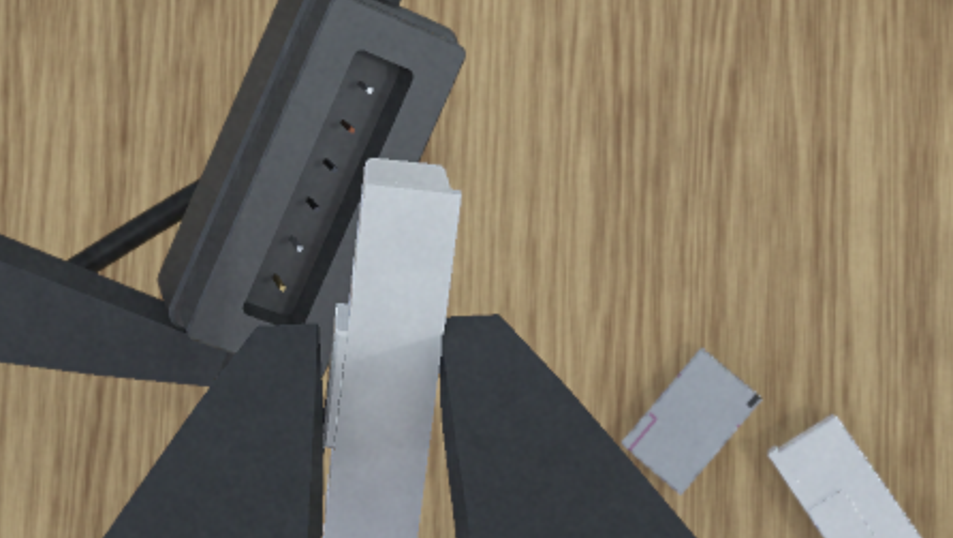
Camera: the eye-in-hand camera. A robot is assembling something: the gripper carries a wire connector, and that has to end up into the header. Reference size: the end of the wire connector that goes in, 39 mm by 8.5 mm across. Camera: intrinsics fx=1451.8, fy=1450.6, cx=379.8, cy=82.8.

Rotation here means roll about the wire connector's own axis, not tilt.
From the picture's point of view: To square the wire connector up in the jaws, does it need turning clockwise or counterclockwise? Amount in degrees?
Counterclockwise, 9.4°

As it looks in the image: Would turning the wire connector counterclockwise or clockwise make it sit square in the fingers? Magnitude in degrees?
Counterclockwise, 9.4°

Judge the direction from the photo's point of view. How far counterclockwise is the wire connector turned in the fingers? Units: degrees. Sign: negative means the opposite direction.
-9.4

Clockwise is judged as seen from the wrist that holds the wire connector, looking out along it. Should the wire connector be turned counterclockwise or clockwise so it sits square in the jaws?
Counterclockwise
